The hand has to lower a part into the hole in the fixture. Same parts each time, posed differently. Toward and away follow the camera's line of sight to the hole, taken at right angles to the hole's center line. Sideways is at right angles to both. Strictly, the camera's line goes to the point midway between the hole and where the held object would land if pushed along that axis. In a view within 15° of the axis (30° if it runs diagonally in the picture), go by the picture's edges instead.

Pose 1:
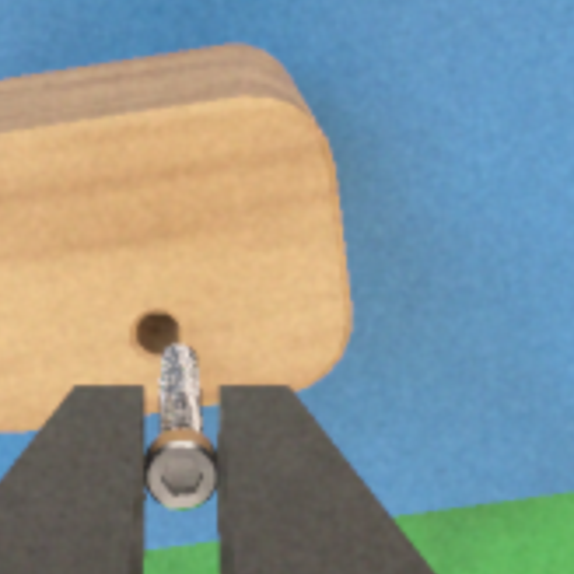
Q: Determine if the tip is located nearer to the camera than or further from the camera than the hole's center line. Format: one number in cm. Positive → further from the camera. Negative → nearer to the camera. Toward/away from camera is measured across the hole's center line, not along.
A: 0.2
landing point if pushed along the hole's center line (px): x=179, y=354
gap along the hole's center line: 0.2 cm

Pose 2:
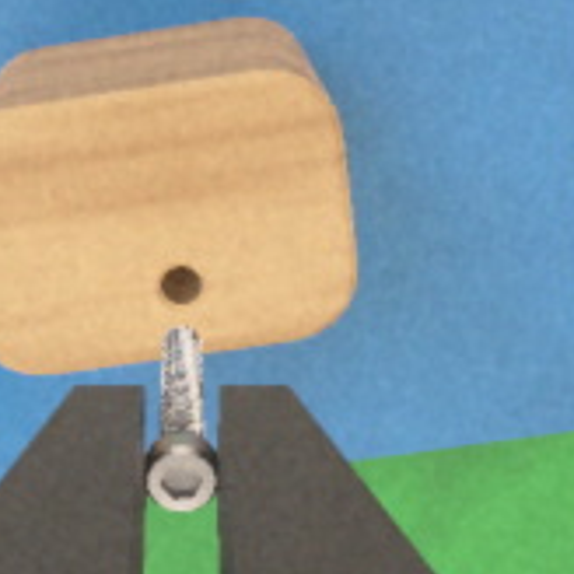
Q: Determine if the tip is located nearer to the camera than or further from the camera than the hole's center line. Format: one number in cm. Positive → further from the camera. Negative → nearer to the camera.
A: 0.0
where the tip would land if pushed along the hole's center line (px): x=181, y=287
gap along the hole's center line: 1.6 cm

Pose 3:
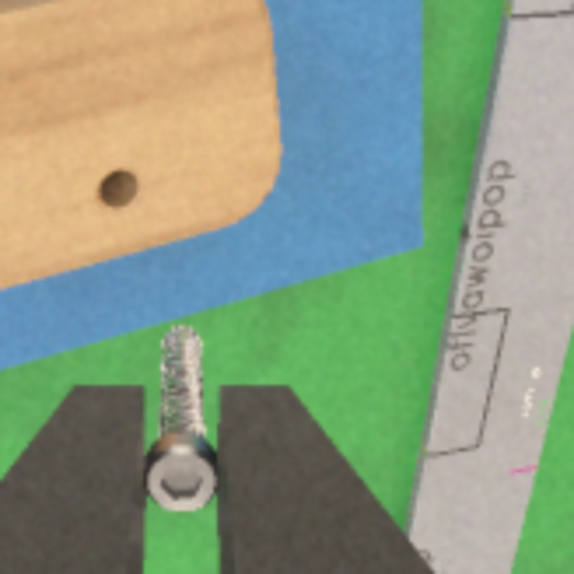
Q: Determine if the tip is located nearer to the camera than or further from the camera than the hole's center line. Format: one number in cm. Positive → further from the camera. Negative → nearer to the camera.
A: 0.6
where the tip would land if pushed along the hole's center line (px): x=121, y=242
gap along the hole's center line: 2.2 cm

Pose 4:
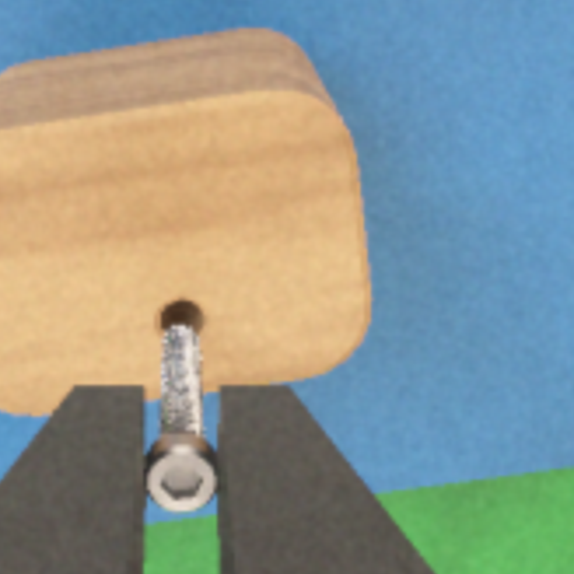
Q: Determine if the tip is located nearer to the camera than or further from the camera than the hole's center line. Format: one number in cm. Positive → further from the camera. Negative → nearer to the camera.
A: 0.0
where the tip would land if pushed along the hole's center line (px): x=181, y=323
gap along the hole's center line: 0.5 cm

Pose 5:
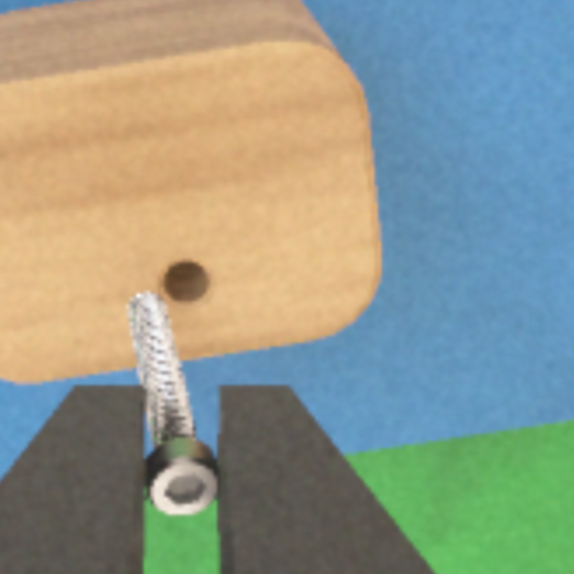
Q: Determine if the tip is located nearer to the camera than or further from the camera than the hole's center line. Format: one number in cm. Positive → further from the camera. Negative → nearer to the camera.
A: 0.1
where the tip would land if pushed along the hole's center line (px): x=146, y=298
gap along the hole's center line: 0.2 cm

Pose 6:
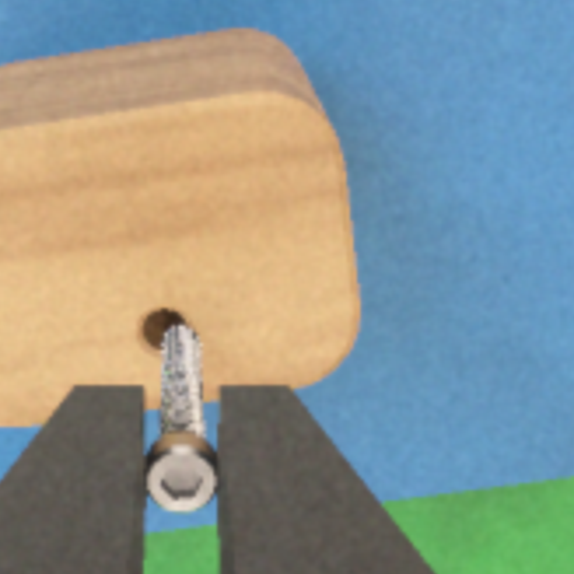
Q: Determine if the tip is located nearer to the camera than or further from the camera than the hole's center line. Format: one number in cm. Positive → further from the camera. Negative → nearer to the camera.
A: 0.1
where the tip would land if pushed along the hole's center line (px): x=181, y=338
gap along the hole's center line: 0.1 cm

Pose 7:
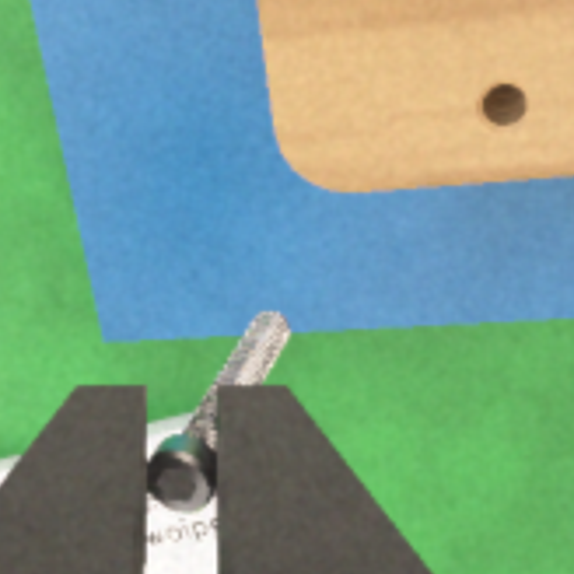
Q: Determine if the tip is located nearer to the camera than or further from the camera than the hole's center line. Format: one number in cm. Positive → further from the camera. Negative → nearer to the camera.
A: 1.7
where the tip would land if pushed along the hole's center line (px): x=295, y=232
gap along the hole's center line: 2.3 cm

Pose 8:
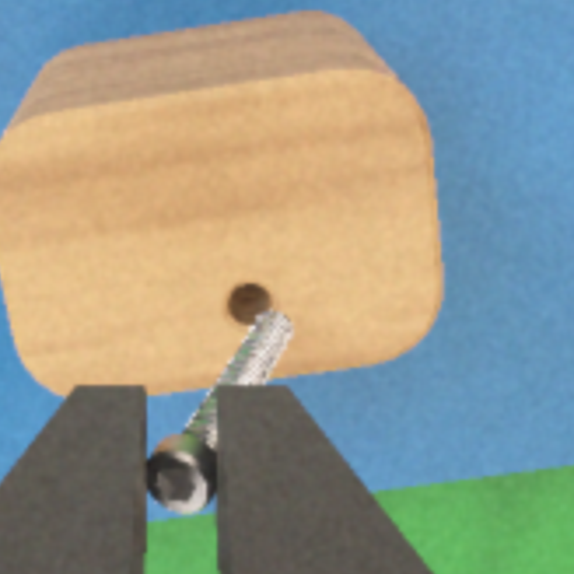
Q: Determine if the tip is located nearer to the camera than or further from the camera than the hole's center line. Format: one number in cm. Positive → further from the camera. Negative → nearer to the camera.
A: 0.0
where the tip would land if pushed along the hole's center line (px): x=272, y=307
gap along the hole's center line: 0.5 cm
